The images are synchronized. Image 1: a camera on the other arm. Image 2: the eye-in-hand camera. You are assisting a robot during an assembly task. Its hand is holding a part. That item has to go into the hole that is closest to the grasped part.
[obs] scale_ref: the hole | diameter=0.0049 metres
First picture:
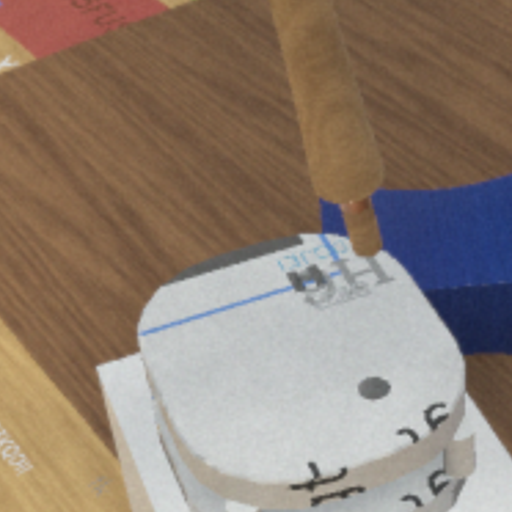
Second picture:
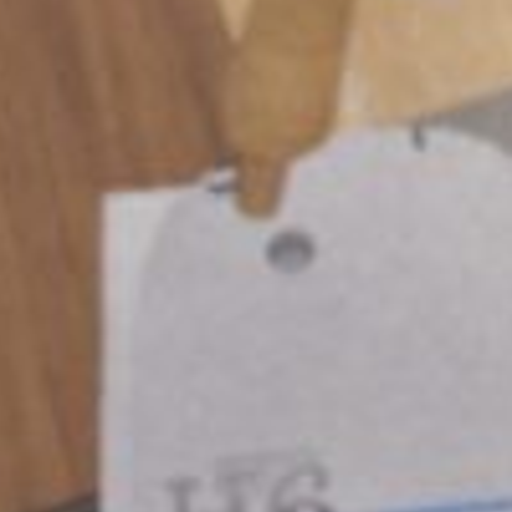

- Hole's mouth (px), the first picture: [374, 388]
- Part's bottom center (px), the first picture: [367, 247]
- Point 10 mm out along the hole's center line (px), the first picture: [369, 338]
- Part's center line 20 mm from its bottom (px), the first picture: [340, 147]
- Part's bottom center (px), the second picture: [257, 201]
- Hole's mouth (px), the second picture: [290, 251]
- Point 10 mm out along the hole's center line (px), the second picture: [287, 207]
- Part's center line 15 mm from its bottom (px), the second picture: [278, 107]
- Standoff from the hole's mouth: 22 mm
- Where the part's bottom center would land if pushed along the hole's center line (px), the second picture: [266, 301]
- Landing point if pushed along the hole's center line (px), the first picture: [377, 361]
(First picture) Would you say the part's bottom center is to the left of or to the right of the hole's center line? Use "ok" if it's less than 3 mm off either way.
ok
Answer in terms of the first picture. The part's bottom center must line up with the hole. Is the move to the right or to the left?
Left
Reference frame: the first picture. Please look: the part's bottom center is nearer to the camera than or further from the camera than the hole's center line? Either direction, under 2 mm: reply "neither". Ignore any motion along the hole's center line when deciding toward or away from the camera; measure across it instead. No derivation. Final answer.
Further
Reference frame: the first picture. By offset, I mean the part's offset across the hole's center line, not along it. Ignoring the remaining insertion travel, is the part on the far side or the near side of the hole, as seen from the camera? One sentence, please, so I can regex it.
It is on the far side.
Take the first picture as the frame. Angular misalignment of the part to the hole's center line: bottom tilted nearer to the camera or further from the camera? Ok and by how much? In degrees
8.3° further
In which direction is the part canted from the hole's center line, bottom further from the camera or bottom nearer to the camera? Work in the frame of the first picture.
Further
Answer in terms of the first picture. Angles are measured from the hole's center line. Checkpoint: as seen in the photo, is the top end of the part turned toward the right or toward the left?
left
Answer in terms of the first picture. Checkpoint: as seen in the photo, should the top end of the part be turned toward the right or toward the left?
right
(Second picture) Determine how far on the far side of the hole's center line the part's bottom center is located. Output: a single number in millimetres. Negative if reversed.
-5
